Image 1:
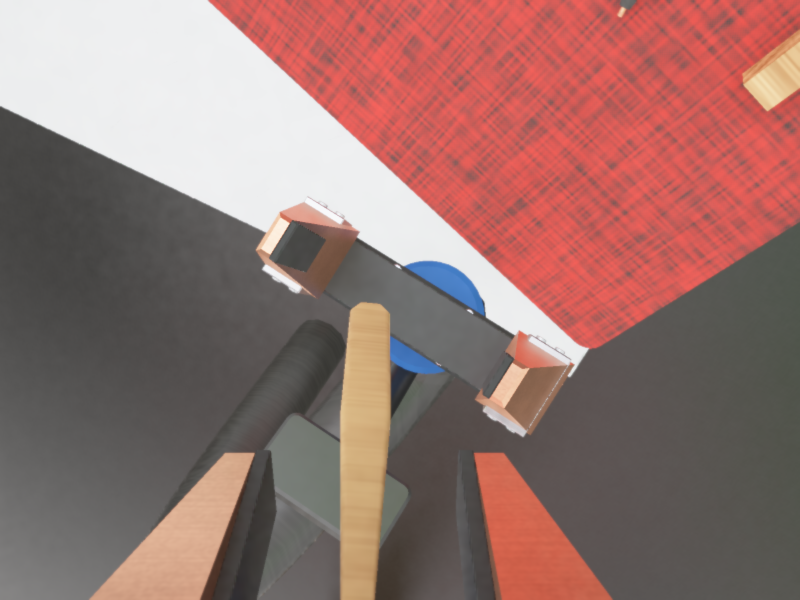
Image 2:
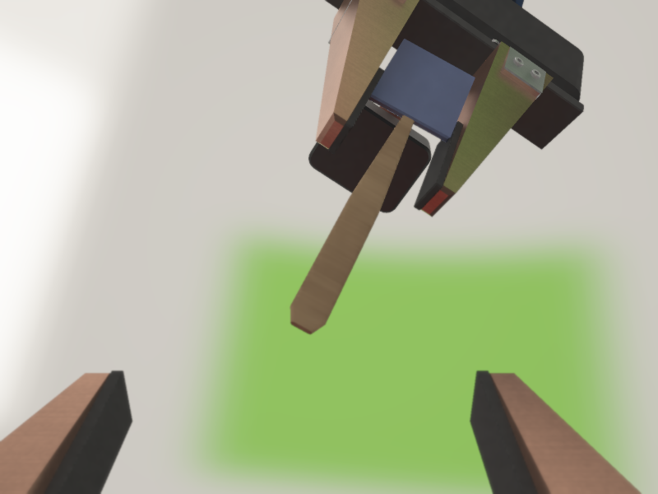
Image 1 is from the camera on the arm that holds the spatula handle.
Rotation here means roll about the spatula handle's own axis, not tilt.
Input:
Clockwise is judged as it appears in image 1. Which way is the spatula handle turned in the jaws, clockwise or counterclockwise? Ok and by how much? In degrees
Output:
7° clockwise
